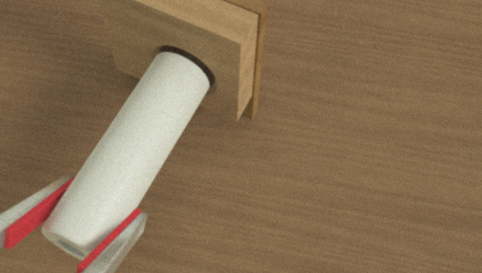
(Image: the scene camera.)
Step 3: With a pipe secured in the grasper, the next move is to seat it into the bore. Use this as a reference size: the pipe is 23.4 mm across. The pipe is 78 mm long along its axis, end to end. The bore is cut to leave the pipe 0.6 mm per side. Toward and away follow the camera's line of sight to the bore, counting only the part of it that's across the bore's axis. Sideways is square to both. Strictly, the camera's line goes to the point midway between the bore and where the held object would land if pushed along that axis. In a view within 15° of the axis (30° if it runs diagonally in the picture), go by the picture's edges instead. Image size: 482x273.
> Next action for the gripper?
It's lined up and straight, so slide it straight in.

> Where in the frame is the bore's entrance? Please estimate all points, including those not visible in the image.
(184, 70)

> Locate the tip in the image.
(182, 73)

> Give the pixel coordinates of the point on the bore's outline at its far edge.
(176, 82)

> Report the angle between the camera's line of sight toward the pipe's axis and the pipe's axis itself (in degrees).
62°

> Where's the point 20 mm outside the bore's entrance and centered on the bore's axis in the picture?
(158, 111)

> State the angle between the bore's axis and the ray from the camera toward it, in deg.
62°

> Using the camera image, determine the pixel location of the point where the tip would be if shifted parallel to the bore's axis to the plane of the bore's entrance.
(184, 70)
